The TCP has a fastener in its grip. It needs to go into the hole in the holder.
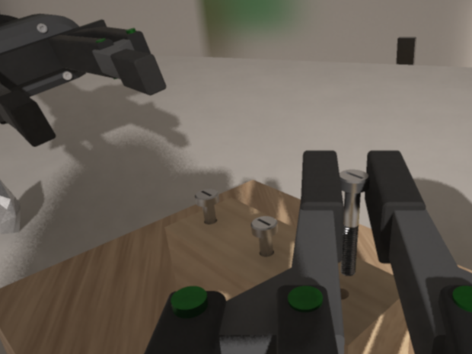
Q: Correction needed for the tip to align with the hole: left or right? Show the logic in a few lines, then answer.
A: Tip at (347, 272), hole at (340, 293)
Gap along the axis ≈ 3.3 mm
Pushed straight in, it lands at (347, 282)
Its miss has a component of 7.3 px right
Scale that way ≈ 3.87 px/mm
Offset = 7.3 / 3.87 = 1.9 mm
Answer: Left

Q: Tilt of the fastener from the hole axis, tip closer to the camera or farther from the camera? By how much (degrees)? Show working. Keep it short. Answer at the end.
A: If it were straight, the fastener would be seen about 53° from end-on
It's seen about 54° from end-on
Its upper end leans 54 - 53 = 1° farther from the camera, so its tip points closer to the camera
Answer: 1° closer

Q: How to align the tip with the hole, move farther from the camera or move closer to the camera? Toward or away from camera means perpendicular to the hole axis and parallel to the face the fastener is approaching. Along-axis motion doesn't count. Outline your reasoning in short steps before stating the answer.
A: Tip at (347, 272), hole at (340, 293)
Gap along the axis ≈ 3.3 mm
Pushed straight in, it lands at (347, 282)
Its miss has a component of 11.7 px farther from the camera
Scale that way ≈ 2.5 px/mm
Offset = 11.7 / 2.5 = 4.7 mm
Answer: Closer

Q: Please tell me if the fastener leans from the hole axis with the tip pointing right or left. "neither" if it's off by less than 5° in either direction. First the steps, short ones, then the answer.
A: Tip at (347, 272)
20 mm back along its center line: (352, 203)
If it were straight, that would be at (348, 204)
The difference has a component of 3.7 px right
At about 4.17 px/mm, that's 3.7 / 4.17 = 0.9 mm
Its upper end leans asin(0.9 / 20) = 3° that way, so its tip points left
Answer: neither
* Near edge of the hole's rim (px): (340, 299)
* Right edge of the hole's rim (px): (349, 294)
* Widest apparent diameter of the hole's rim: 17 px
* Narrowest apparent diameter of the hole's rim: 11 px
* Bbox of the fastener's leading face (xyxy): [340, 267, 355, 276]
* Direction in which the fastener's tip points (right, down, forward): [-0.01, 0.91, 0.42]
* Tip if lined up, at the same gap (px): (340, 283)
